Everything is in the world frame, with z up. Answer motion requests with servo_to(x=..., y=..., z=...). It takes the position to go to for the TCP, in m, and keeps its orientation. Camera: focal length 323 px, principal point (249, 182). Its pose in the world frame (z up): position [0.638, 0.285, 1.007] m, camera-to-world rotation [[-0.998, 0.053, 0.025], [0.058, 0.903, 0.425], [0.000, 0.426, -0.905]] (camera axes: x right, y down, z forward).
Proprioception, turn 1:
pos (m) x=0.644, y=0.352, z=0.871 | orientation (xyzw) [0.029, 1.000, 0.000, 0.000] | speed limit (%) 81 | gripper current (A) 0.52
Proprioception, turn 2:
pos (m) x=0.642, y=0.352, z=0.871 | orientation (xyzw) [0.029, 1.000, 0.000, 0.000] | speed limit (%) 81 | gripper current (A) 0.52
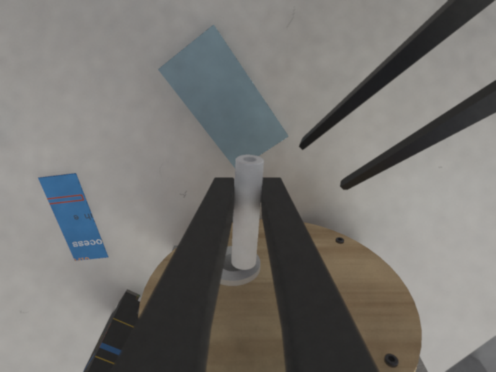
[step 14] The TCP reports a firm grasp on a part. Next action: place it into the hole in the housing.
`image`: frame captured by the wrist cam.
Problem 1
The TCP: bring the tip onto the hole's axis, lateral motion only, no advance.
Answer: servo_to(x=0.647, y=0.352, z=0.868)

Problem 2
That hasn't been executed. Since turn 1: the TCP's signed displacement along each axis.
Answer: x=-0.002, y=0.000, z=0.000
